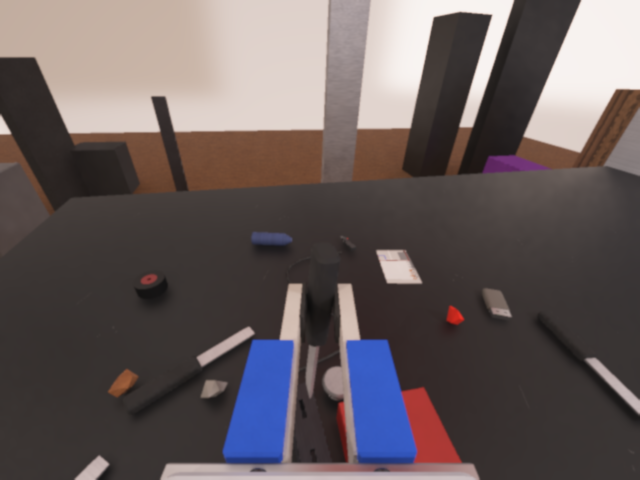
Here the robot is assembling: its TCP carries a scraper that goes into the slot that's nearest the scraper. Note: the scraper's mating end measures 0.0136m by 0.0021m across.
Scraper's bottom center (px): (308,390)
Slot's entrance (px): (302,408)
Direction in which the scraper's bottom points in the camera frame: [-0.09, 0.84, 0.54]
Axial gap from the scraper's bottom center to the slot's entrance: 26.1 mm
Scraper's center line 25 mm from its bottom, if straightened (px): (308,372)
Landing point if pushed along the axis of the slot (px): (307,406)
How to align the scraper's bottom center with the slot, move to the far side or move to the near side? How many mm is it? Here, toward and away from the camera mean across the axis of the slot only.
1.1 mm to the near side
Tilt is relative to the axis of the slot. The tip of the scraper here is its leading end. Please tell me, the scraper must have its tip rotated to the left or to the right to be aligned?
To the right.
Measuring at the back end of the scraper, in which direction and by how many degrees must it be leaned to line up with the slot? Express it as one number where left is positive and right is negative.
+3°
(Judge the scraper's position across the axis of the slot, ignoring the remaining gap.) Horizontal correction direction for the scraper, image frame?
left
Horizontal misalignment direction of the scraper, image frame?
right
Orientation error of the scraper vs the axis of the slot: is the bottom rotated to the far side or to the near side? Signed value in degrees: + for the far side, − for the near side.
-1
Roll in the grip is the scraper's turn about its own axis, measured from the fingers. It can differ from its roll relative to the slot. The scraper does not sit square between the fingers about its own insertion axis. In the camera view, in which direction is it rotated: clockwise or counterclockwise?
Counterclockwise
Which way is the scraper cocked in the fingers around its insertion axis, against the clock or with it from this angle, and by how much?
Against the clock, 16°
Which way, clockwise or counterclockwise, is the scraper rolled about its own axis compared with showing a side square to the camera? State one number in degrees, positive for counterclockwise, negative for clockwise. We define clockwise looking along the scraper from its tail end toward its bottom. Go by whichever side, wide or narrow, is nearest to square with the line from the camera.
21
